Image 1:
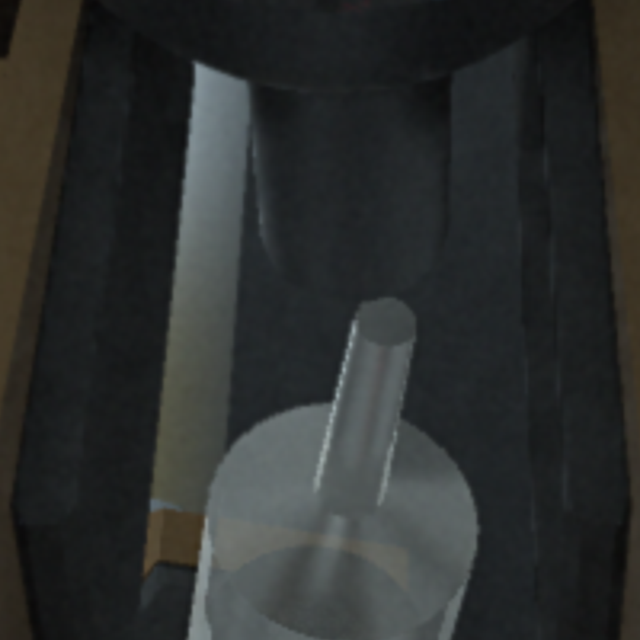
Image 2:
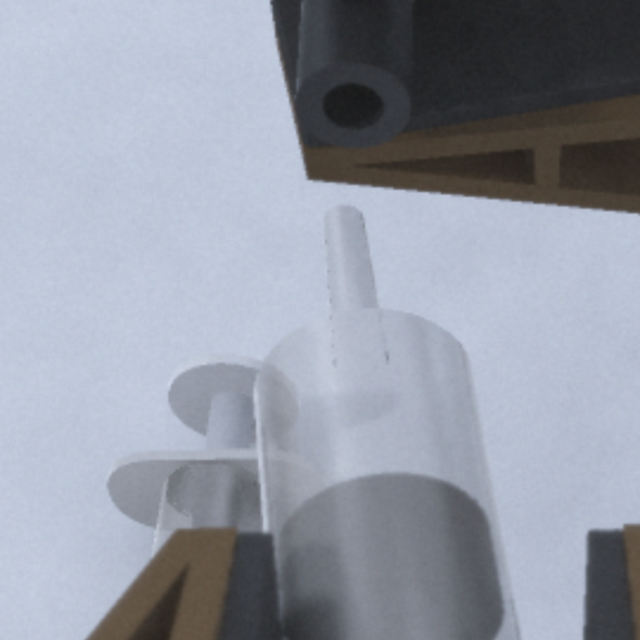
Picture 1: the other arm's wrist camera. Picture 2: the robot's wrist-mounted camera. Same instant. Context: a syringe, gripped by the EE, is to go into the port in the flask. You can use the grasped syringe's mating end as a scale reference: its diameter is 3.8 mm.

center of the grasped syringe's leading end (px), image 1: [386, 321]
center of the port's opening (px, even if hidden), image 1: [354, 220]
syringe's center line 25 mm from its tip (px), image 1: [327, 589]
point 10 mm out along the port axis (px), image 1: [358, 329]
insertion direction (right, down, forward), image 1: [0.00, -0.64, -0.77]
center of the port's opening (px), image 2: [353, 106]
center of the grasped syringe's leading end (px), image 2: [343, 221]
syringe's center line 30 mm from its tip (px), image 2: [382, 531]
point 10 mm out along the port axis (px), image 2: [349, 207]
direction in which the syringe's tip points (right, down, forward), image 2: [-0.13, -0.78, 0.61]
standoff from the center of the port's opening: 1.01 cm
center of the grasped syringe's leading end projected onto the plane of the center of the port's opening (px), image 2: [347, 120]
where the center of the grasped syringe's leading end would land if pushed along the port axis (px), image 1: [384, 210]
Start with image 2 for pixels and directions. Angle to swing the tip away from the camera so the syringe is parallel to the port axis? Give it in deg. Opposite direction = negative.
-9
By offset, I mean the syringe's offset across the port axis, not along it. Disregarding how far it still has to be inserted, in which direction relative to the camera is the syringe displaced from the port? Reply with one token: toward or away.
away
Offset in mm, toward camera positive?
-1.4 mm
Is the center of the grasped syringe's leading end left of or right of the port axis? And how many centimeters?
left, 0.04 cm
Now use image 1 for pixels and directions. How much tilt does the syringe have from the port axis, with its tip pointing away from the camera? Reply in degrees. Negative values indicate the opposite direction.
7
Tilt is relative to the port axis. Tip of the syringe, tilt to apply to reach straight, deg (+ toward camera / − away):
7°
